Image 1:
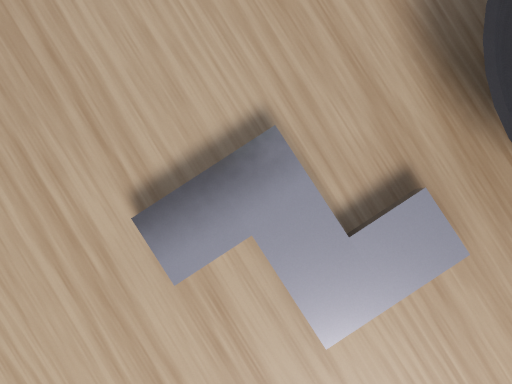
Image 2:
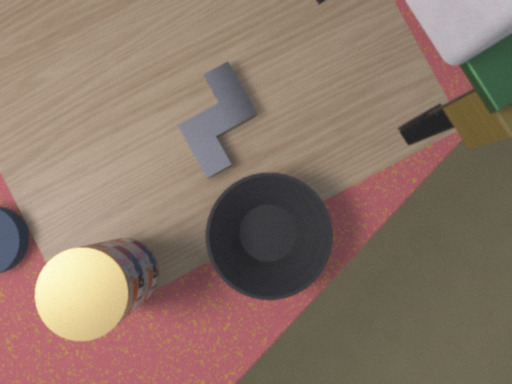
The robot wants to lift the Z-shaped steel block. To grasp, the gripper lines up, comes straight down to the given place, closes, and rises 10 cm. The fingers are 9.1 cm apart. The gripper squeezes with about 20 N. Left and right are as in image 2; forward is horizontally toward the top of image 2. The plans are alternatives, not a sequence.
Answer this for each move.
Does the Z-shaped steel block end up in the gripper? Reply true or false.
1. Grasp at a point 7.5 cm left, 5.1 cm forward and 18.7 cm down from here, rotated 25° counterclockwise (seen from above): false
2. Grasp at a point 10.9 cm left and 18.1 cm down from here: true
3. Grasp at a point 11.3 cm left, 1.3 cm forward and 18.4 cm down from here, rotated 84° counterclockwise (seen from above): true
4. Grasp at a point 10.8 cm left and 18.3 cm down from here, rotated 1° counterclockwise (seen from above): true
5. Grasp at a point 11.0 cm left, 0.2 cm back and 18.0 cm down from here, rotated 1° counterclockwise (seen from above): true
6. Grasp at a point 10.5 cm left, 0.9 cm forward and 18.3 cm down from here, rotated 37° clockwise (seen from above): false
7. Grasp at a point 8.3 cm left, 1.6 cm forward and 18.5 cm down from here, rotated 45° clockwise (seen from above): false
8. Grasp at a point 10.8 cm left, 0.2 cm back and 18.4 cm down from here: true
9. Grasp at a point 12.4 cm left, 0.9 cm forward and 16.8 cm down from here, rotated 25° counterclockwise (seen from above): false
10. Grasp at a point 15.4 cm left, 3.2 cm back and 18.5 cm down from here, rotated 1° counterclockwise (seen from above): false
